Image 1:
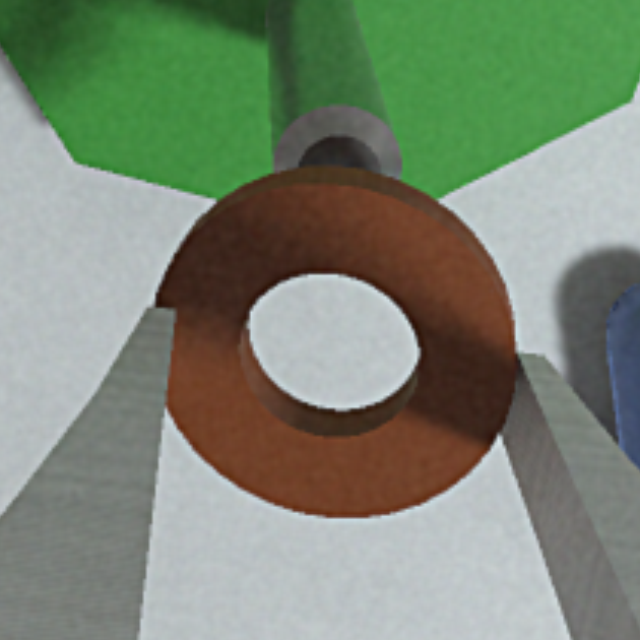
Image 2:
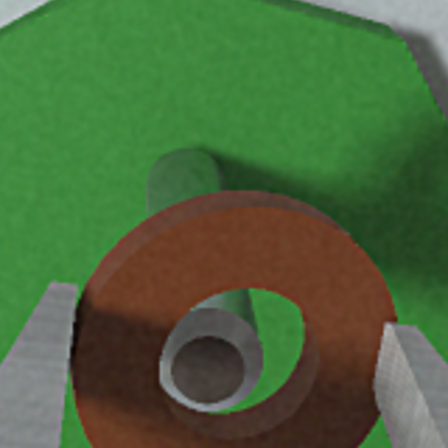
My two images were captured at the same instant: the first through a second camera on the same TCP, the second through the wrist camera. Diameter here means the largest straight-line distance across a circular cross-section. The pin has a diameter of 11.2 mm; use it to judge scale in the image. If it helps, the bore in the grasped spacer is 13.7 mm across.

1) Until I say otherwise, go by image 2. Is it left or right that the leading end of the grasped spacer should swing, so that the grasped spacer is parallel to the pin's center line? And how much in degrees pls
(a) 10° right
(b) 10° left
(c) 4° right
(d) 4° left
a
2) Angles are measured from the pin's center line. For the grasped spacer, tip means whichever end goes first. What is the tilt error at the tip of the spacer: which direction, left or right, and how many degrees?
Left, 10°
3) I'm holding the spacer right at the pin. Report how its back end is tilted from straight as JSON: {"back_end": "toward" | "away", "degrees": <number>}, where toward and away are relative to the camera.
{"back_end": "away", "degrees": 2}
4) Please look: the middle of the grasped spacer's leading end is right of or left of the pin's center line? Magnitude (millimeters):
2.2 mm right
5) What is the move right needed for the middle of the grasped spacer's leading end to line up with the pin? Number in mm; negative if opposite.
-2.2
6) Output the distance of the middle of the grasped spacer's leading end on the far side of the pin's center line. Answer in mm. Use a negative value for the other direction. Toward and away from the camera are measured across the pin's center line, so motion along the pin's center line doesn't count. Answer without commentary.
-8.5
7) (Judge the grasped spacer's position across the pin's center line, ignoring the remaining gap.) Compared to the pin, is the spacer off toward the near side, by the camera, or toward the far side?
Toward the near side, 8.5 mm.
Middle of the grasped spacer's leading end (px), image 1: (334, 331)
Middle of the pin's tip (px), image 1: (338, 175)
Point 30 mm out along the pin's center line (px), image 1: (371, 356)
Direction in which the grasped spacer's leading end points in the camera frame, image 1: [0.18, -0.25, 0.95]
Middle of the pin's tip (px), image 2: (208, 370)
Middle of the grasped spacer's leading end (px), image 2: (227, 341)
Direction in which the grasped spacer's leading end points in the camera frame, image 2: [-0.18, -0.22, 0.96]
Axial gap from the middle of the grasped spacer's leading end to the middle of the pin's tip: 11.1 mm
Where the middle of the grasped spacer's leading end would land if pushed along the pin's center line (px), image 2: (218, 286)
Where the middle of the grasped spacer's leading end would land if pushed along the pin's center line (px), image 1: (326, 268)
